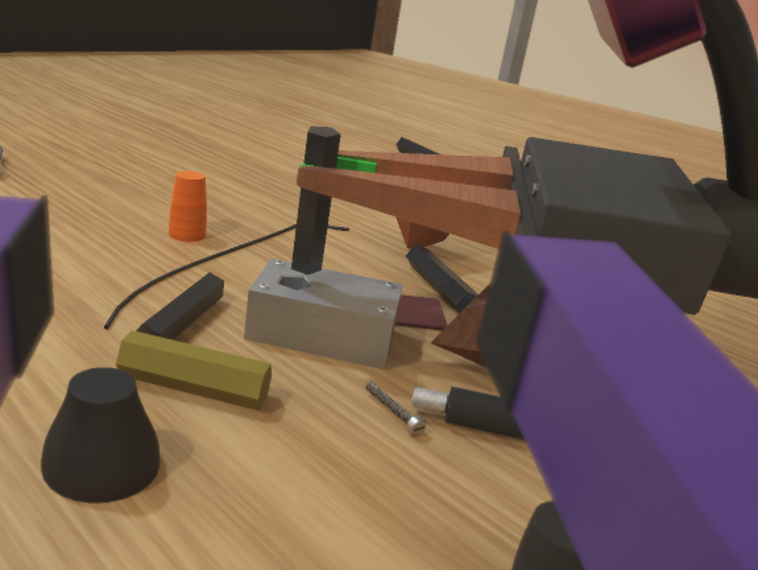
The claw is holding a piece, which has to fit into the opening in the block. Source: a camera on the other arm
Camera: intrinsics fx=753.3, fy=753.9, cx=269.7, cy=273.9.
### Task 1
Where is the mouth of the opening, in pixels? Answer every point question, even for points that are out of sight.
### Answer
(294, 281)
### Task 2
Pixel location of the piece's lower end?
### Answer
(305, 267)
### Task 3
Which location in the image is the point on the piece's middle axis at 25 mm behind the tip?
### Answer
(312, 217)
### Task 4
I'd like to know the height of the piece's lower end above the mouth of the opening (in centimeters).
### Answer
0.79 cm
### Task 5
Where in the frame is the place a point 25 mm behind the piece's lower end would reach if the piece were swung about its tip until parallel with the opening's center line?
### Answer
(312, 215)
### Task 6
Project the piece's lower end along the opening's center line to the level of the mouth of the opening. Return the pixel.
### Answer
(303, 283)
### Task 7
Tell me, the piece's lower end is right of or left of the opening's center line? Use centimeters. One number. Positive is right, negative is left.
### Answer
0.40
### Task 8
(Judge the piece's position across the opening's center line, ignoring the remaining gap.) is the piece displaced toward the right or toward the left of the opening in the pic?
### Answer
toward the right
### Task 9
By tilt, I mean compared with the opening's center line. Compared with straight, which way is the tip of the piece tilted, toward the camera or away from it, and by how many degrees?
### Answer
Away from the camera, 5°
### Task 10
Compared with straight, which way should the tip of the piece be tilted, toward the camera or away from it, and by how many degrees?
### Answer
Toward the camera, 5°
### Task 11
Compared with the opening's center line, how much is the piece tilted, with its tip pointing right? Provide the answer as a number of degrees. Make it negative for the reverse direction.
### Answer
0
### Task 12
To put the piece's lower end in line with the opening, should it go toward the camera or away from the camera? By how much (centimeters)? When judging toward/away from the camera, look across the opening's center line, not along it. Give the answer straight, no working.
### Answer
away, 0.04 cm
